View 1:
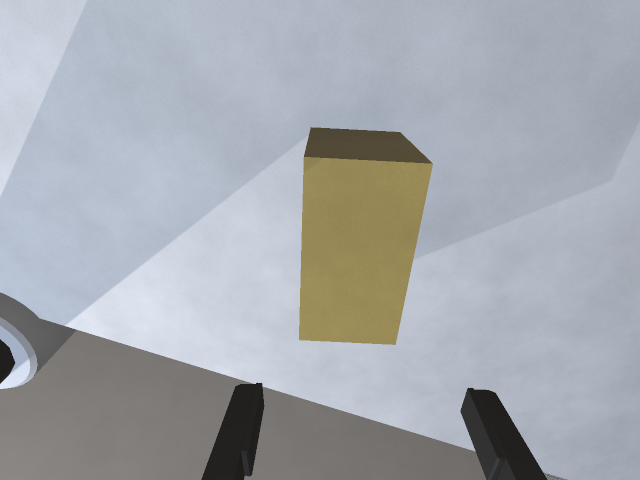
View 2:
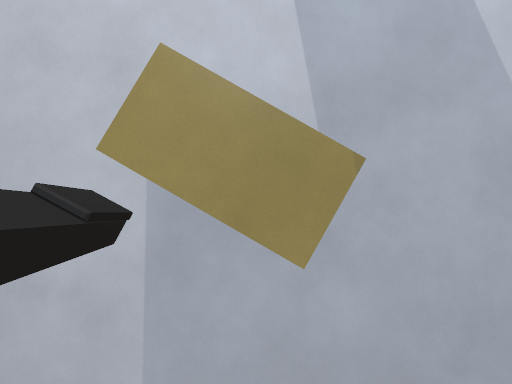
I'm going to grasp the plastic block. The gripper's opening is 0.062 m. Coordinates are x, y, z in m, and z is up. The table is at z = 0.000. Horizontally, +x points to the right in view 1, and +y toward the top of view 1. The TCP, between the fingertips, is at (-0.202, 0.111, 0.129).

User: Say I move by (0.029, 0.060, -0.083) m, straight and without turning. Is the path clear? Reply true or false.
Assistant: false

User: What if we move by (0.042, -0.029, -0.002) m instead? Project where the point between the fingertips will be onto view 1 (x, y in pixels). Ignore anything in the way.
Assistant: (477, 447)

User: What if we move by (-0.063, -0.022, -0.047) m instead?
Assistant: (214, 337)

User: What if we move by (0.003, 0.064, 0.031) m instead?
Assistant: (430, 287)

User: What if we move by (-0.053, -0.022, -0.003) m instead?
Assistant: (207, 430)
